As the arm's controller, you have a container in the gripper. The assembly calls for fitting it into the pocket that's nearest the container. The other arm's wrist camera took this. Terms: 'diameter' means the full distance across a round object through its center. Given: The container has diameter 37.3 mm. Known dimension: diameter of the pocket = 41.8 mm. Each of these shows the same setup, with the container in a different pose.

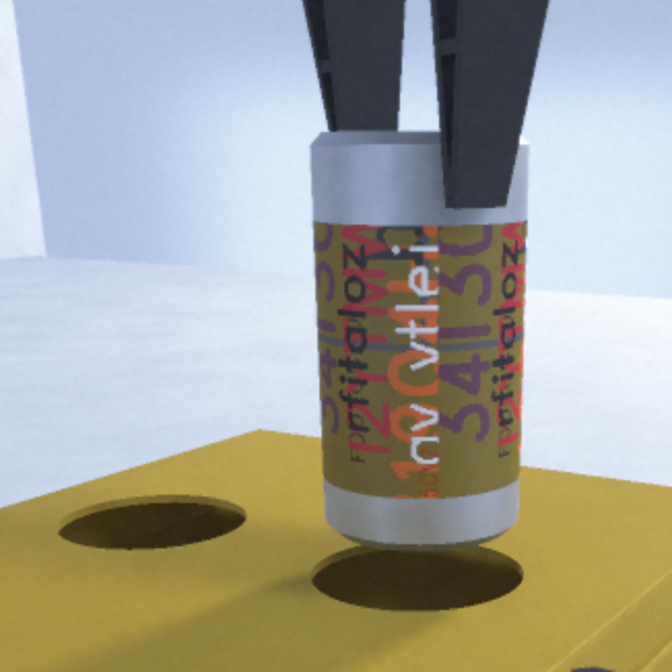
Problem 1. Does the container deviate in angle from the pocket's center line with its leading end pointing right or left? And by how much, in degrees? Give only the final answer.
0°
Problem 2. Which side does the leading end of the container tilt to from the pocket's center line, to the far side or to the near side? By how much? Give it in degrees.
0°
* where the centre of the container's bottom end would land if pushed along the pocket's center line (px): [422, 570]

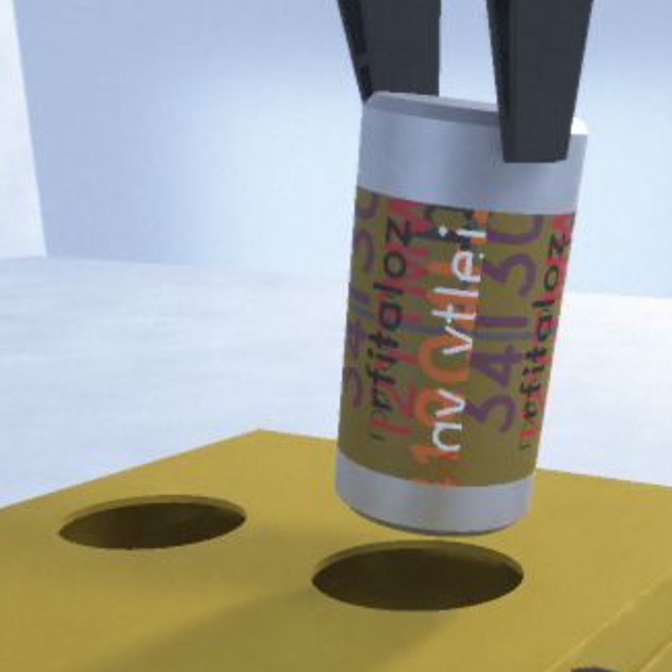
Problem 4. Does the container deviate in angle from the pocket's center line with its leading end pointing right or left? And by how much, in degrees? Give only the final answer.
left, 6°
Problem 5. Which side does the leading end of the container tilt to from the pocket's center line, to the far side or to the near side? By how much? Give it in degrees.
far side, 4°
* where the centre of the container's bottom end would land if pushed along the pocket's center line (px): [431, 572]

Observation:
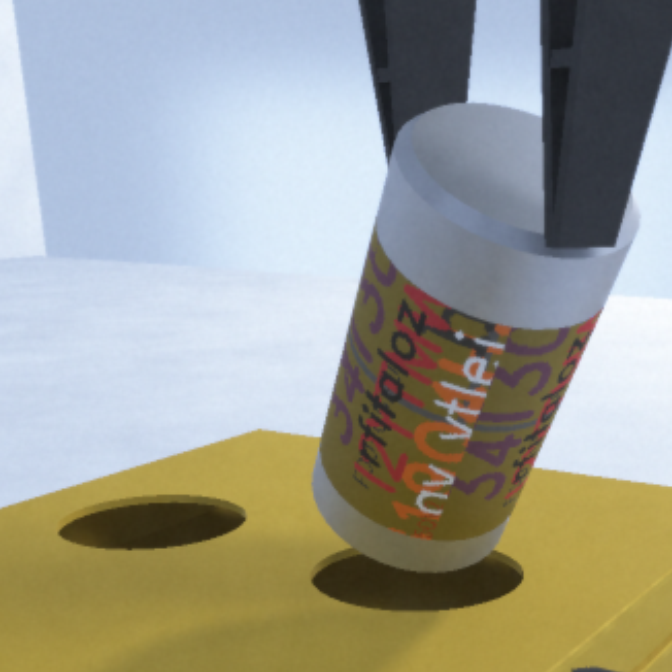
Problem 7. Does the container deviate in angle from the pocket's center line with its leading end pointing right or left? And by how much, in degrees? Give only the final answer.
left, 15°
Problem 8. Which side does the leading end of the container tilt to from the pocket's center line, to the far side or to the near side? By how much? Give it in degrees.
far side, 28°
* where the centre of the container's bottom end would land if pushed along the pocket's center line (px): [408, 577]

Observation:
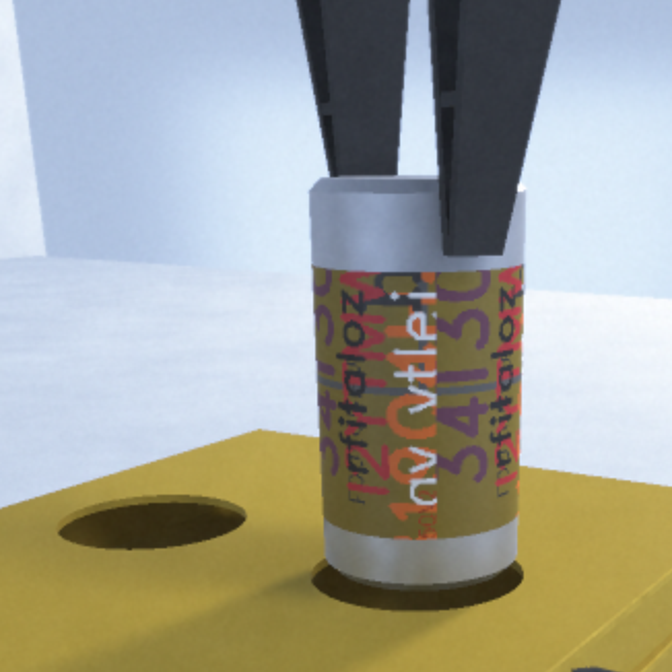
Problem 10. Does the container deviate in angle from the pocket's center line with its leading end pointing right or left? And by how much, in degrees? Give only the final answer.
0°
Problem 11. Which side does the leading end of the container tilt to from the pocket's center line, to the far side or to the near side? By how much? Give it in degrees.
0°
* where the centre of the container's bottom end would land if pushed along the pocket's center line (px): [421, 572]

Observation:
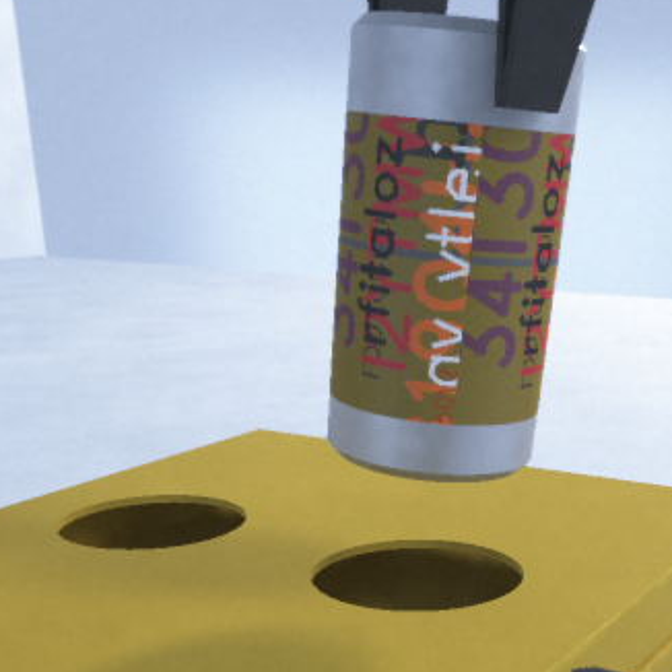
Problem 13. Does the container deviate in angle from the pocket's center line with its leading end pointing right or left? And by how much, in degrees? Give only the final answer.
left, 6°
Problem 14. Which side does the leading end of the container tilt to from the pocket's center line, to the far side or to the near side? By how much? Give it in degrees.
far side, 1°
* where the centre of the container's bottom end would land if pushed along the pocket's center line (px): [429, 583]

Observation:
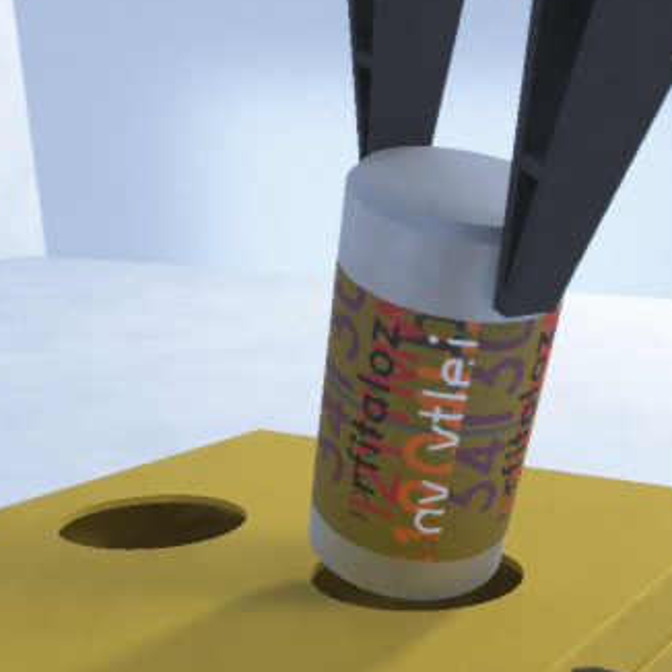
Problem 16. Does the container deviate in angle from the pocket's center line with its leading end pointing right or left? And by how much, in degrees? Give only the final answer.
left, 9°
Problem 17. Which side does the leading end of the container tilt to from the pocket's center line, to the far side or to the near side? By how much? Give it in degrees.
far side, 17°
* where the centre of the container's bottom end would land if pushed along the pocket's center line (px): [404, 574]

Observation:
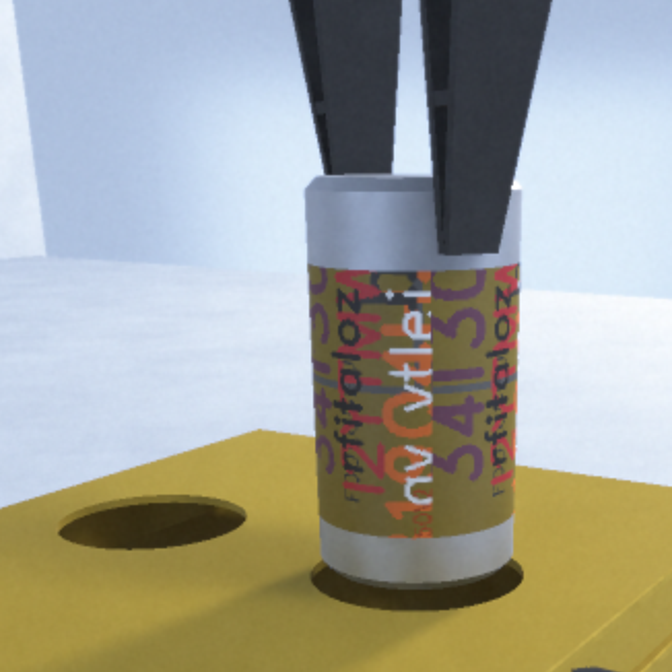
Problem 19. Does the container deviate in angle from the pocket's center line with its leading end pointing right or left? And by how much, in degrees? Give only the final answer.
0°
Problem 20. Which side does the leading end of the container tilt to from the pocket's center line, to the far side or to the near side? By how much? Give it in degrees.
0°
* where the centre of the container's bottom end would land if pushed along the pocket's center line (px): [417, 572]

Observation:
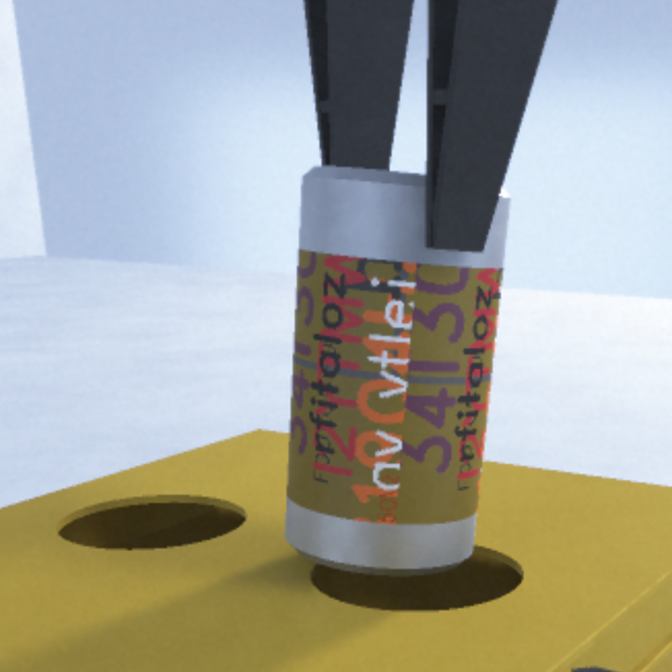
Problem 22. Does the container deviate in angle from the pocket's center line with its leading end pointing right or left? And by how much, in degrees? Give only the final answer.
left, 6°
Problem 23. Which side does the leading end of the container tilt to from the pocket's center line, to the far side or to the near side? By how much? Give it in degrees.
near side, 3°
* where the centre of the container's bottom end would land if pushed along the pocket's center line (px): [379, 564]
